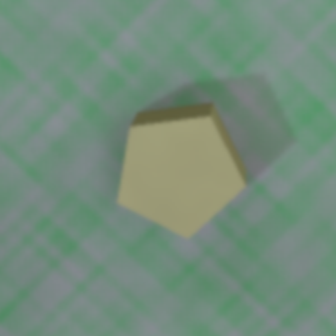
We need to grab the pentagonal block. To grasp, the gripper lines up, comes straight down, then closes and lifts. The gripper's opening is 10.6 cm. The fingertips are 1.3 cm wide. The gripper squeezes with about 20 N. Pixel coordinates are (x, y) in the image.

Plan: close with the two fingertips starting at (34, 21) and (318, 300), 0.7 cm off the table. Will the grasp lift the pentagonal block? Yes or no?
Yes
